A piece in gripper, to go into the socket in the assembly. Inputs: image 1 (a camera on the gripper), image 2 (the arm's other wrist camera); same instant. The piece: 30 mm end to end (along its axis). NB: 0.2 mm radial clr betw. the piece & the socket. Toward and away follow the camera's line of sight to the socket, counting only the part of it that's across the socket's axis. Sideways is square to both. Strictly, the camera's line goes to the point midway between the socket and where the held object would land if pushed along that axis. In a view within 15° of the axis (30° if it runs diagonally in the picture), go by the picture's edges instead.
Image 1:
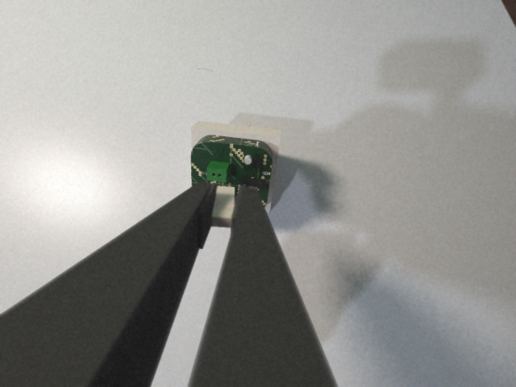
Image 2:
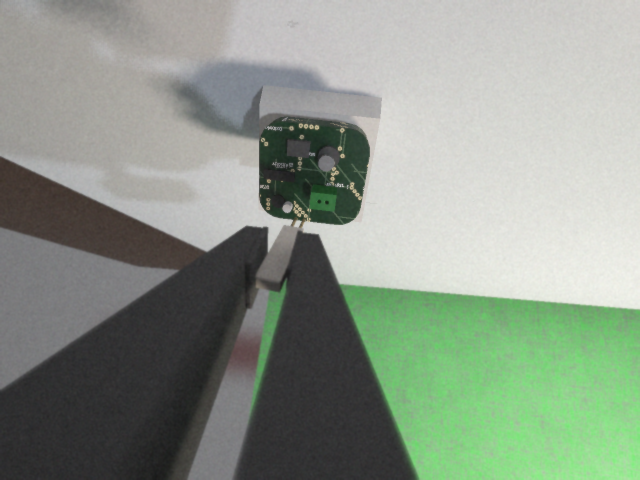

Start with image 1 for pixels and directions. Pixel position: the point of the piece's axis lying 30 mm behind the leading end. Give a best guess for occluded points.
x=222, y=221

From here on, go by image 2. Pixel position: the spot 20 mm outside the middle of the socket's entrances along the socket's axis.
x=318, y=229

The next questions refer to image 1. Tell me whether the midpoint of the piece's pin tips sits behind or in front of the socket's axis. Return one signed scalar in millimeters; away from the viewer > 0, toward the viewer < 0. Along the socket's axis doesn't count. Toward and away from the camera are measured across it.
-4.0

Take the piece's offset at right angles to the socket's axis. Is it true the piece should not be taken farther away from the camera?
No

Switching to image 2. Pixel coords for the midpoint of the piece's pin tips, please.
x=299, y=219

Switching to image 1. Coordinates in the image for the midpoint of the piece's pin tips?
x=226, y=184

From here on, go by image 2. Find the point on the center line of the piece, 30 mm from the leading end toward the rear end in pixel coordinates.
x=267, y=284

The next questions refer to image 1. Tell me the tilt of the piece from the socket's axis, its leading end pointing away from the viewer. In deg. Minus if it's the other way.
9

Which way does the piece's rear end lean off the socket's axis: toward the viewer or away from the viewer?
Toward

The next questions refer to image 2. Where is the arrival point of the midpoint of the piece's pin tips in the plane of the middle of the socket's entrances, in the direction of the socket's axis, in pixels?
x=303, y=205

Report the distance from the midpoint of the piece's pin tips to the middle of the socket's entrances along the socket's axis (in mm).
10.9 mm

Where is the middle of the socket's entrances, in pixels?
x=322, y=202

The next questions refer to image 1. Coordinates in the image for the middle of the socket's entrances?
x=216, y=175

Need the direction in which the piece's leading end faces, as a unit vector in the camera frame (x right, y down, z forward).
[-0.05, -0.39, 0.92]

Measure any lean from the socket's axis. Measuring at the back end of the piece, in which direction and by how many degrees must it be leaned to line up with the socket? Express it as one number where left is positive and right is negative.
+5°

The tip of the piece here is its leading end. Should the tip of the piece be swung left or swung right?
It should be swung right.

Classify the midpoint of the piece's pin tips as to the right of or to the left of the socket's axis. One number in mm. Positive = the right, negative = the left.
5.3

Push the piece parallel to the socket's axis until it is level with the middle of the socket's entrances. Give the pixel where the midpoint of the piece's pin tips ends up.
x=231, y=172
